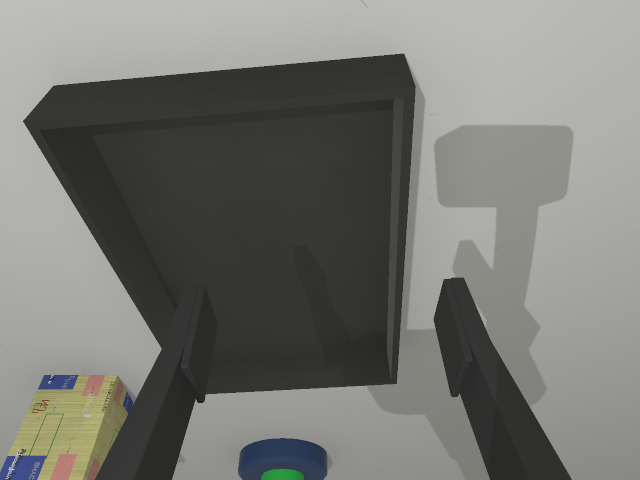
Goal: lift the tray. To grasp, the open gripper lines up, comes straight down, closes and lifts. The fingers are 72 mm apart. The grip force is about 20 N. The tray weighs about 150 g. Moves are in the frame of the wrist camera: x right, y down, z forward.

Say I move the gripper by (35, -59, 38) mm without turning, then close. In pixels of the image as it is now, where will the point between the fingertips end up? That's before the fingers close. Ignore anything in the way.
(410, 141)

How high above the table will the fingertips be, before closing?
21 mm

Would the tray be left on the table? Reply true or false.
false
